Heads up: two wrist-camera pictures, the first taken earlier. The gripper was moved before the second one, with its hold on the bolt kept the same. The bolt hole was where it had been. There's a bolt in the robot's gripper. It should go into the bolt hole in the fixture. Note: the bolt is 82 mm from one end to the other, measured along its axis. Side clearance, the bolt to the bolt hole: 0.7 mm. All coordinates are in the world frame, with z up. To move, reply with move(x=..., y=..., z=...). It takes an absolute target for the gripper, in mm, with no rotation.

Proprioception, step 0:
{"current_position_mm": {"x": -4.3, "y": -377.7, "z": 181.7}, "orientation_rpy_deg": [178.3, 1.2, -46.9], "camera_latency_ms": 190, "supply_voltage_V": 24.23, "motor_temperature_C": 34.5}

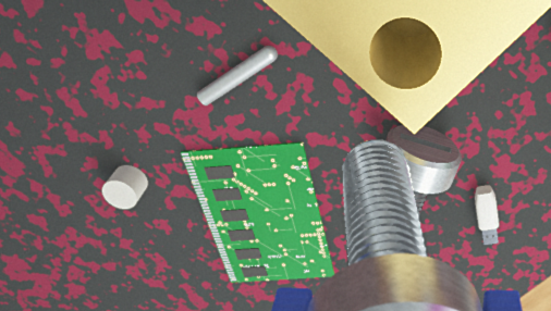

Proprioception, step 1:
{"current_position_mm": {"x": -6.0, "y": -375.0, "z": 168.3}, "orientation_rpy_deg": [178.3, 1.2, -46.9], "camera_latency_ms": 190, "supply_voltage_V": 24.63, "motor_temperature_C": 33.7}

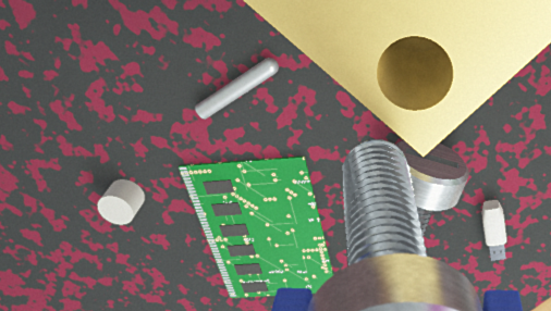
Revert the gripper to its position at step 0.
move(x=-4.3, y=-377.7, z=181.7)
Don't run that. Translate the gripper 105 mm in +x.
move(x=99.0, y=-375.0, z=168.3)
